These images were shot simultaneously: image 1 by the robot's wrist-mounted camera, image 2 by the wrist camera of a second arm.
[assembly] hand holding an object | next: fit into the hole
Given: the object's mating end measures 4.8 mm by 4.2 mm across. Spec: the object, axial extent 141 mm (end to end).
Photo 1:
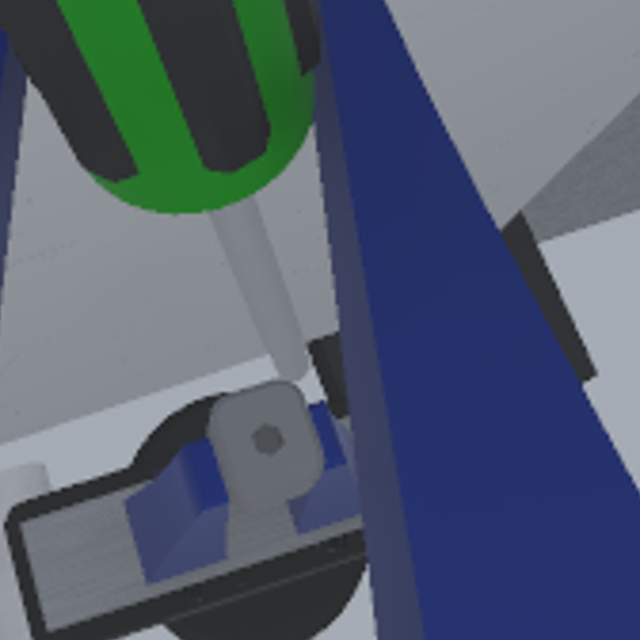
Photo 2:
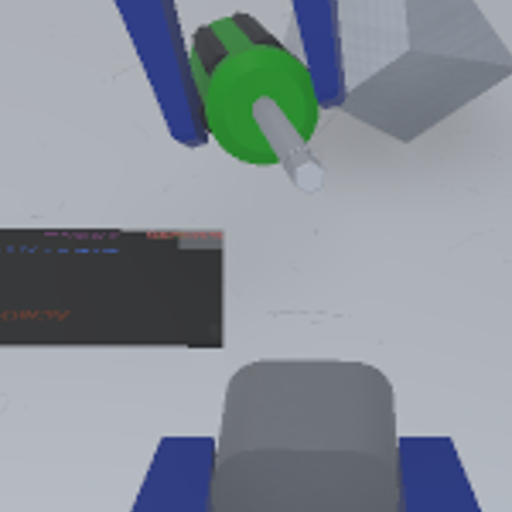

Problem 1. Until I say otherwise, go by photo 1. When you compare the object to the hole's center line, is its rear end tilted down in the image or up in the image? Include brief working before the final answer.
Tip at (292, 365)
50 mm back along its center line: (224, 187)
If it were straight, that would be at (340, 255)
The difference has a component of 72.9 px up in the image
At about 10.27 px/mm, that's 72.9 / 10.27 = 7.1 mm
Its rear end leans asin(7.1 / 50) = 8° that way, so its tip points down in the image
So: Up

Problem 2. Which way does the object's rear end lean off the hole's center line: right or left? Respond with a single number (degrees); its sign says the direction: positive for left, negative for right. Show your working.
Tip at (292, 365)
50 mm back along its center line: (224, 187)
If it were straight, that would be at (340, 255)
The difference has a component of 112.4 px left
At about 10.65 px/mm, that's 112.4 / 10.65 = 10.6 mm
Its rear end leans asin(10.6 / 50) = 12° that way, so its tip points right
So: 12

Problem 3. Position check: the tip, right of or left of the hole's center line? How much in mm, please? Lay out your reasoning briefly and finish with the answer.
Tip at (292, 365), hole at (267, 439)
Gap along the axis ≈ 63.0 mm
Pushed straight in, it lands at (258, 442)
Its miss has a component of 9.1 px left
Scale that way ≈ 6.04 px/mm
Offset = 9.1 / 6.04 = 1.5 mm
So: Left, 1.5 mm
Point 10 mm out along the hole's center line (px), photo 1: (272, 429)
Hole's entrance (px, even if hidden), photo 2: (309, 429)
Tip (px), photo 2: (310, 178)
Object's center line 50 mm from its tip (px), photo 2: (272, 122)
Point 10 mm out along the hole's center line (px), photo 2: (311, 377)
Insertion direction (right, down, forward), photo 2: [-0.03, 0.57, -0.82]
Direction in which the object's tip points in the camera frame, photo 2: [0.13, 0.39, -0.91]
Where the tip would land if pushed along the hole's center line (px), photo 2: (293, 429)
